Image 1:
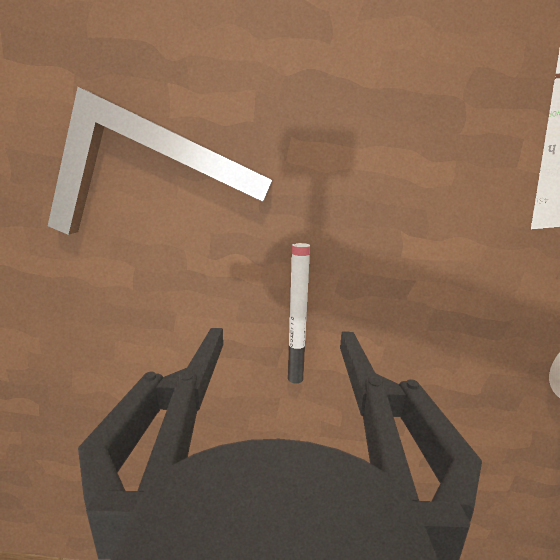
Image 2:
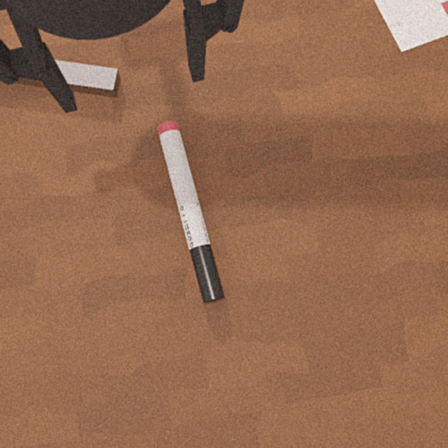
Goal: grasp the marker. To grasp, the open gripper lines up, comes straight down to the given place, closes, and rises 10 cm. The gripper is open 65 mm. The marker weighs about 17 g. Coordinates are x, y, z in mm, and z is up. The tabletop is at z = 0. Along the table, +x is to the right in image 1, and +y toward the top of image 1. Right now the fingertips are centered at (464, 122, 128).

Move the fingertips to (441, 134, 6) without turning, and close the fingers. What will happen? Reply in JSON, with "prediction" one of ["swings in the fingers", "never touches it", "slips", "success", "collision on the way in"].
{"prediction": "collision on the way in"}
